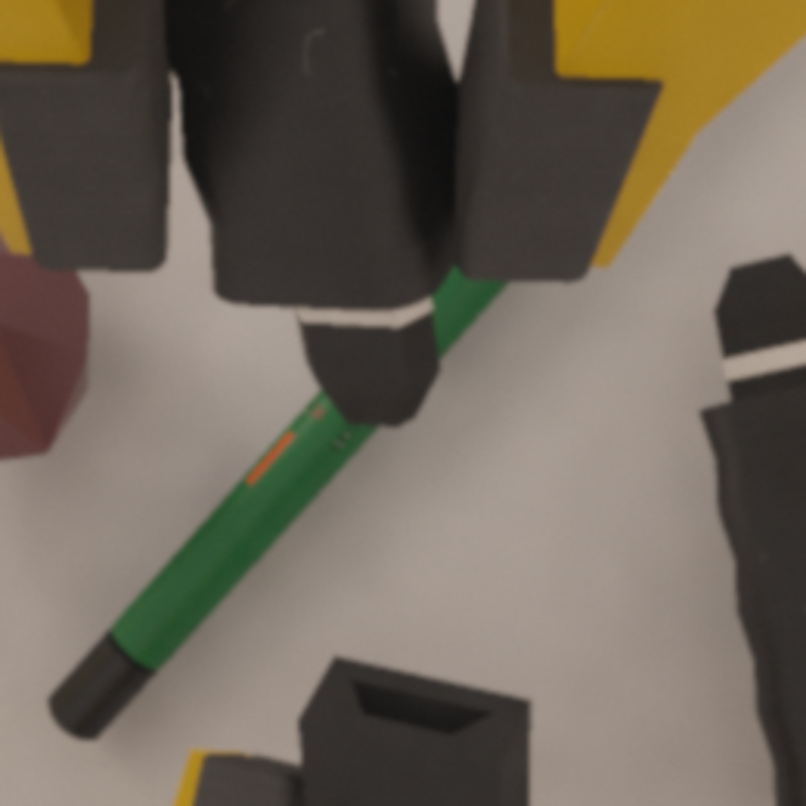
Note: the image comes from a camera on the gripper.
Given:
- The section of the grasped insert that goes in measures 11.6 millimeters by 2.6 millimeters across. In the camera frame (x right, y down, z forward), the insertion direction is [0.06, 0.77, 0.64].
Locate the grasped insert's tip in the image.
(375,420)

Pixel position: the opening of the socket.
(414,710)

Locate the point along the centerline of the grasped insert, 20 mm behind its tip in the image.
(334,197)

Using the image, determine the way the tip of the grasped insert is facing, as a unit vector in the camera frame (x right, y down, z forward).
[0.17, 0.78, 0.60]

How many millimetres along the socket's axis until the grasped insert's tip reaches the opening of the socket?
34 mm

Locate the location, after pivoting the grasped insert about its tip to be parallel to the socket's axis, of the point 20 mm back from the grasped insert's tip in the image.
(363,199)

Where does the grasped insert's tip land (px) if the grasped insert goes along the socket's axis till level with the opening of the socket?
(390,720)

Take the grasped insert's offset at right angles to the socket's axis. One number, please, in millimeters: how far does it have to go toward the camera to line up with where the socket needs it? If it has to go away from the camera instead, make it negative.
-1 mm

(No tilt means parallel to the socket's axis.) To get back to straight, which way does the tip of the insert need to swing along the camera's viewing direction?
Away from the camera

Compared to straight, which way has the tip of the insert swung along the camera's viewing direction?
Toward the camera

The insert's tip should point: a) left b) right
a

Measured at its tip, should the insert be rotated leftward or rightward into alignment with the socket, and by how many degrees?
Leftward, 6.2°

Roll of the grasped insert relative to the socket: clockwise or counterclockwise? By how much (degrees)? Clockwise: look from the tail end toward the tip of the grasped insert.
0.7° counterclockwise

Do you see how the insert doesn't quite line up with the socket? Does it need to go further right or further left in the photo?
It needs to go further right.

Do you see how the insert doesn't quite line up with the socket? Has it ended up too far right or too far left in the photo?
It's ended up too far left.
